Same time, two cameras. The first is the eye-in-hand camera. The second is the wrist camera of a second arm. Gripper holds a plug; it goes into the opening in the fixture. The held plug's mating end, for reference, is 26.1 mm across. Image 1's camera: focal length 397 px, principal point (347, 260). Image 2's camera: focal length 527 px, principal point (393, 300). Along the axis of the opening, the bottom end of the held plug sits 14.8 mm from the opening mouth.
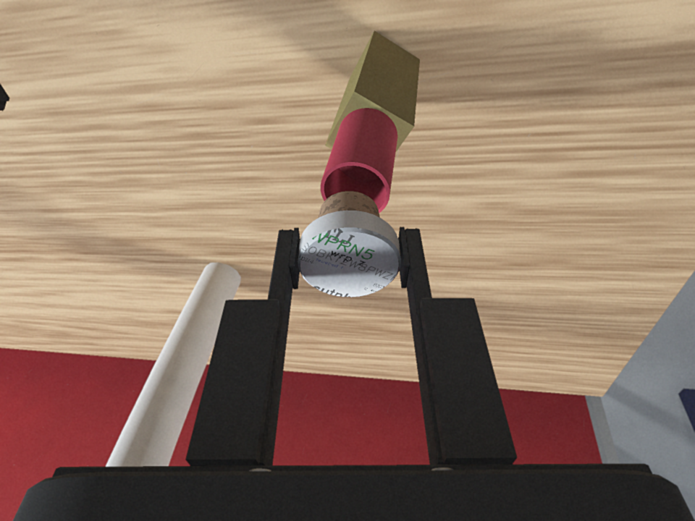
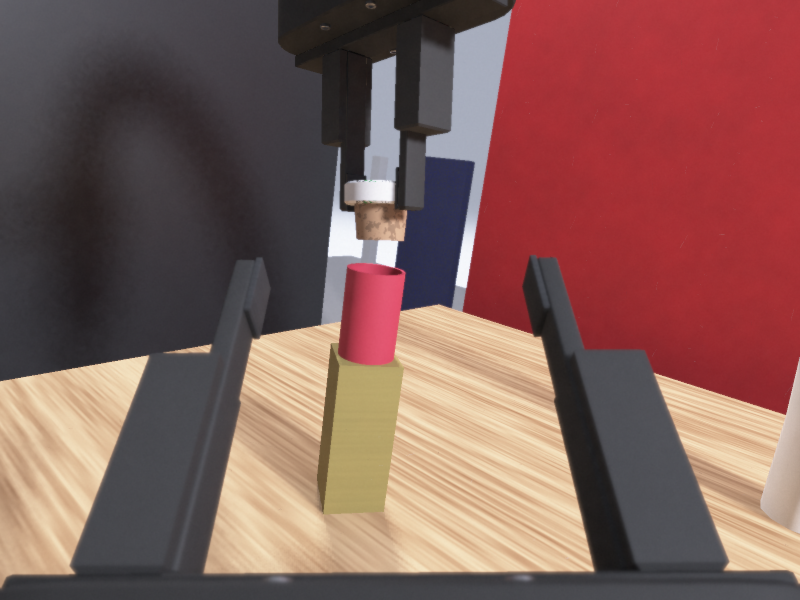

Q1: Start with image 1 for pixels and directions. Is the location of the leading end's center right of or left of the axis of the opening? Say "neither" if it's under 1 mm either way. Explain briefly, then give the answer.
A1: Leading end at (349, 215), opening at (354, 192)
Gap along the axis ≈ 14.8 mm
Pushed straight in, it lands at (354, 192)
Its miss has a component of 0.4 px left
Scale that way ≈ 2.36 px/mm
Offset = 0.4 / 2.36 = 0.2 mm
Answer: neither
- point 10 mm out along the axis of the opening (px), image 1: (351, 207)
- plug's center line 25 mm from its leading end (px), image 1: (349, 261)
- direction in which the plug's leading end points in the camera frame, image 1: [0.00, -0.74, 0.67]
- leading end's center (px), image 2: (380, 240)
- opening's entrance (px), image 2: (376, 269)
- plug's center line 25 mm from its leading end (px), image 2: (381, 189)
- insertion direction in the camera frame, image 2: [-0.13, 0.96, 0.24]
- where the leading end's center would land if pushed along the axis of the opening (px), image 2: (376, 269)
